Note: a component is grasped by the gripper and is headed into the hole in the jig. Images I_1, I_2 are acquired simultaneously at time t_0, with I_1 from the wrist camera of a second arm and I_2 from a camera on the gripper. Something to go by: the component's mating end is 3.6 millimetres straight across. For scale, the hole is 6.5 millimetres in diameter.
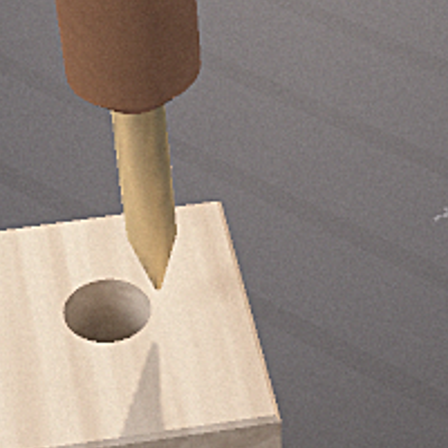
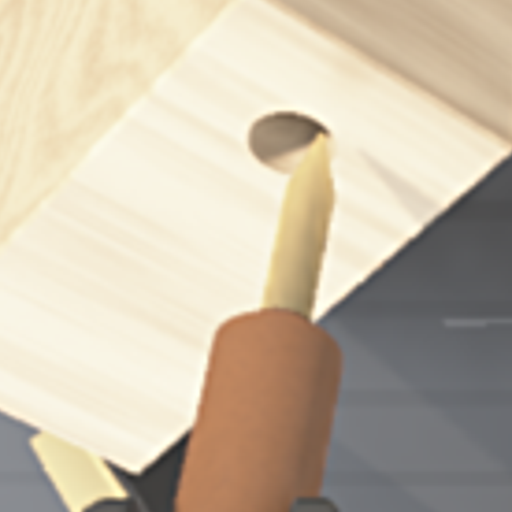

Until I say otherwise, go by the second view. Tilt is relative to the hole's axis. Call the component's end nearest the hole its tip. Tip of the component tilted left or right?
Right

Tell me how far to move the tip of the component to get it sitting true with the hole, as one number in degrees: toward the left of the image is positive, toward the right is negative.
3°

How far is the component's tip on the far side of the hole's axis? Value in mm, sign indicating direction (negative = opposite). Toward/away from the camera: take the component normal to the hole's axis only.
-3.2

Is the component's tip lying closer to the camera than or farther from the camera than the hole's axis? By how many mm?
3.2 mm closer

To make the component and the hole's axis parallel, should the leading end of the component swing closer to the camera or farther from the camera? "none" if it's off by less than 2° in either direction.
none
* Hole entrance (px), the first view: [107, 310]
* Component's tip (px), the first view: [157, 287]
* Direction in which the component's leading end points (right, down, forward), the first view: [0.10, 0.69, 0.72]
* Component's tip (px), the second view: [321, 136]
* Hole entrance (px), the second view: [291, 143]
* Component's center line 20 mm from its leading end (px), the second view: [277, 356]
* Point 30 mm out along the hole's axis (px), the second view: [243, 475]
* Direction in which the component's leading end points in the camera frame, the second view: [0.07, -0.84, 0.53]
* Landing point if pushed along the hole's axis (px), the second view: [324, 117]
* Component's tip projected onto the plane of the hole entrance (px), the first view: [158, 305]

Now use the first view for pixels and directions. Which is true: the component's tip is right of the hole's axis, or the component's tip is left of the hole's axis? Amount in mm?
3.8 mm right

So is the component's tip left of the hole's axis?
No
